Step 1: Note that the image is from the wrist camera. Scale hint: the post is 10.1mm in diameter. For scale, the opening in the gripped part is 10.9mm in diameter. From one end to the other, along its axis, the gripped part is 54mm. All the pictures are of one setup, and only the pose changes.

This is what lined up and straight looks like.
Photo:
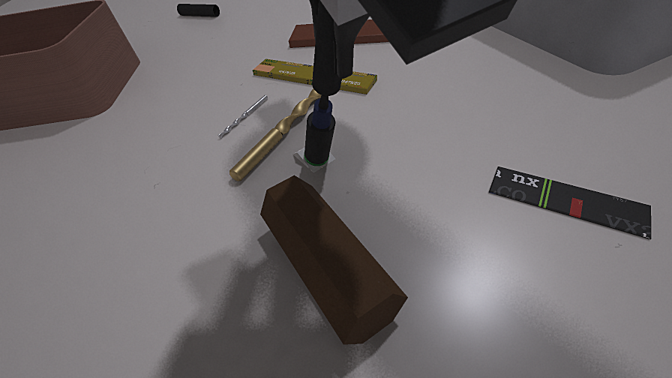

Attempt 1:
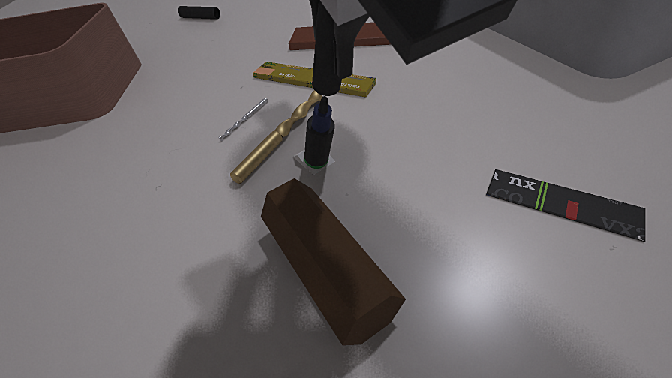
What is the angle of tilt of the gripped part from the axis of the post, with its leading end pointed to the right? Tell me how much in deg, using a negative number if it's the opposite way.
0
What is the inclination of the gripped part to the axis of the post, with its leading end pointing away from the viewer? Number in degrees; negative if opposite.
0
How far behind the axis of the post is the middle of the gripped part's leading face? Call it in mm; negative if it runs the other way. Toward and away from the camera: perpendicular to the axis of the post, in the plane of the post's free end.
0
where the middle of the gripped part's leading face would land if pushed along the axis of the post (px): (324,98)

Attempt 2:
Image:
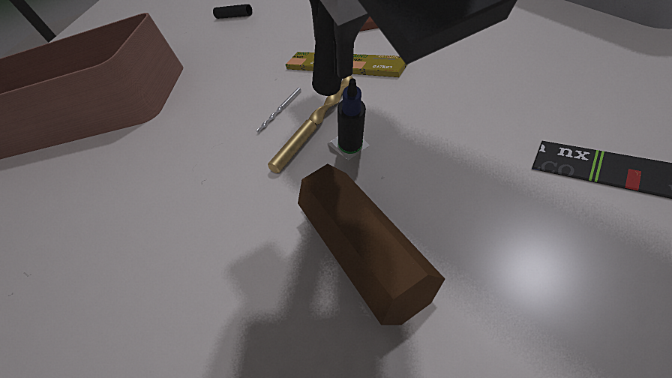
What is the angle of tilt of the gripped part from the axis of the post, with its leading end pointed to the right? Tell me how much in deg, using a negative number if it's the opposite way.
-8
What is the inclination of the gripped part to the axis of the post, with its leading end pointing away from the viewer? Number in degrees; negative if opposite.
-2
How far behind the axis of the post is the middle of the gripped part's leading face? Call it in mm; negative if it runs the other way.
-6
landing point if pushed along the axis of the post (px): (326,91)

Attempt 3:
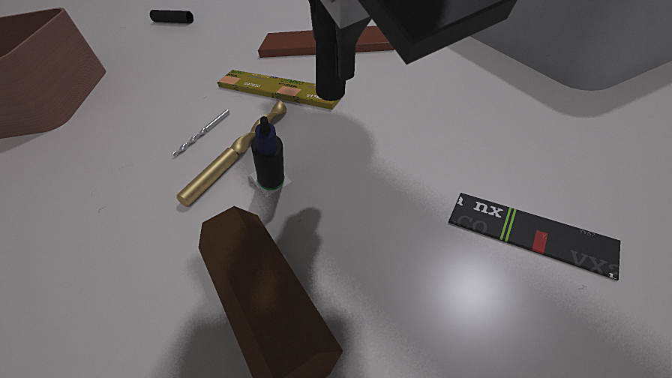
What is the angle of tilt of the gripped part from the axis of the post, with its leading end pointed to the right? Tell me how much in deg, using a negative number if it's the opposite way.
+4
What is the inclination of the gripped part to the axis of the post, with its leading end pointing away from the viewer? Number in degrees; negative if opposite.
-10
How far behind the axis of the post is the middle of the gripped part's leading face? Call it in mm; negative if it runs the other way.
+14
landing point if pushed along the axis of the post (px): (329,96)
